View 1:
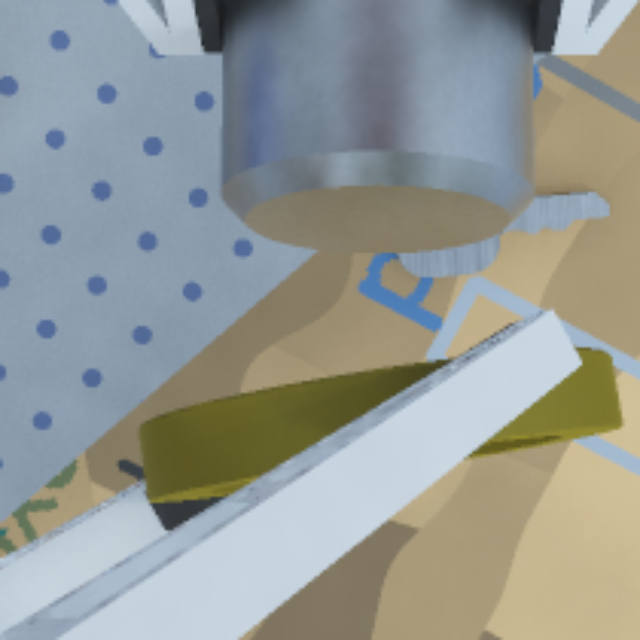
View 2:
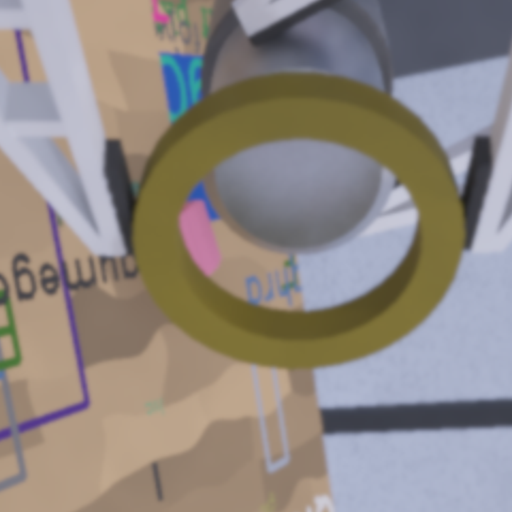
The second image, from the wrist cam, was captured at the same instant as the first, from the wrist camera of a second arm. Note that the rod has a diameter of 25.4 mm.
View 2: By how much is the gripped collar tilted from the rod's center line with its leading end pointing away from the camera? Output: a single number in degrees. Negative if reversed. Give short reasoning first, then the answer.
Leading end at x=298, y=218
10 mm back along its center line: x=299, y=271
If it were straight, that would be at x=299, y=257
The difference has a component of 13.8 px farther from the camera
At about 8.14 px/mm, that's 13.8 / 8.14 = 1.7 mm
Its rear end leans asin(1.7 / 10) = 10° that way, so its leading end points closer to the camera
Answer: -10
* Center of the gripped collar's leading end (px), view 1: x=374, y=392
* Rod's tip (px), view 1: x=377, y=222
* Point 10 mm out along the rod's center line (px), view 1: x=377, y=344
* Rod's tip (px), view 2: x=298, y=172
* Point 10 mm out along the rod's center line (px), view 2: x=299, y=206
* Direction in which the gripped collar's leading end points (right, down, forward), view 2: [-0.02, -0.72, 0.70]
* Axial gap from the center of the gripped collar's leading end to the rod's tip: 13.8 mm
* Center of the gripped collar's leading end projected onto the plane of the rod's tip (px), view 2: x=297, y=171
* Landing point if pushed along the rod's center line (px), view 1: x=374, y=222
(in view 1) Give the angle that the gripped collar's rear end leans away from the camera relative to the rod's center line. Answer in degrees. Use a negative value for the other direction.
4
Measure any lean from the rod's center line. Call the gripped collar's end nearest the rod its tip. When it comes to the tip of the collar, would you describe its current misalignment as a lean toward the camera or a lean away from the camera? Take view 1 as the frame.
Toward
